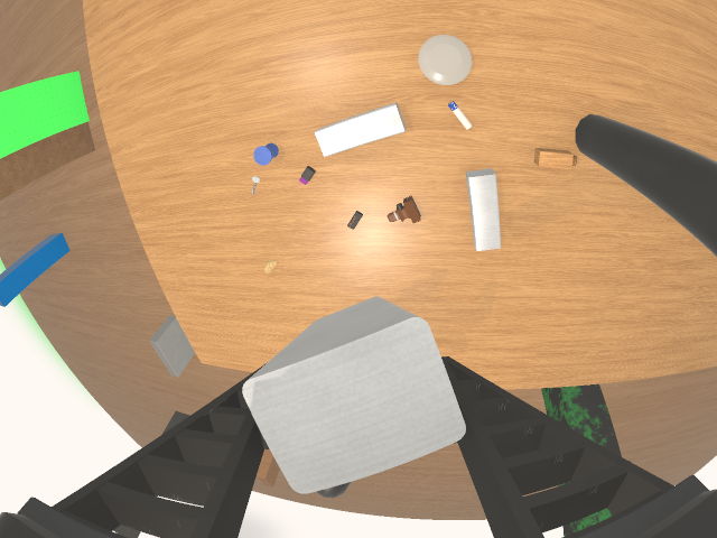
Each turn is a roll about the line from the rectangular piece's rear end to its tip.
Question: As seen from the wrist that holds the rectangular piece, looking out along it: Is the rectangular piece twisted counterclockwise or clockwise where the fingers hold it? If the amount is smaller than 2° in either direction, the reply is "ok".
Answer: counterclockwise
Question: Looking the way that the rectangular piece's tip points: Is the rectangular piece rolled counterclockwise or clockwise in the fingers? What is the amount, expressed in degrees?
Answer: counterclockwise, 20°
